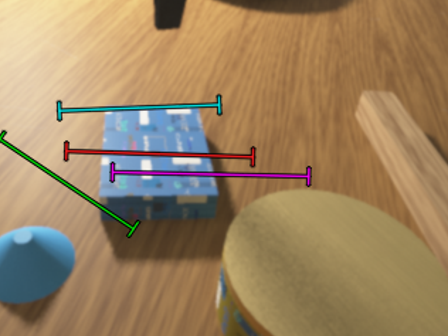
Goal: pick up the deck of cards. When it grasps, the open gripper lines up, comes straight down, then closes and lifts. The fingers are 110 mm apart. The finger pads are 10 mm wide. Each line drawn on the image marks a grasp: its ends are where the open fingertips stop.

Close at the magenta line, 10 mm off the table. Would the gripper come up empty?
Yes.
